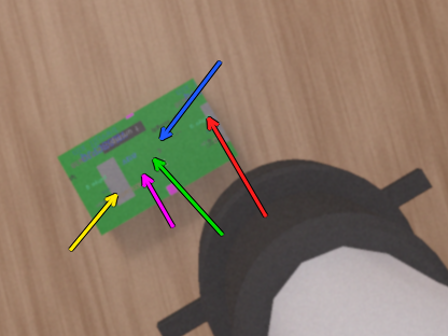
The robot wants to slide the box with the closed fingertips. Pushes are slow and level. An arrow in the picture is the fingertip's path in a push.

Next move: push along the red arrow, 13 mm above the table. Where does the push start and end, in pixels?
From (265, 215) to (209, 119)

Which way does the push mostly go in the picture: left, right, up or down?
up

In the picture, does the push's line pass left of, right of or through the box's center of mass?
Right of it

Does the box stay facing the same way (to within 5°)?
No.
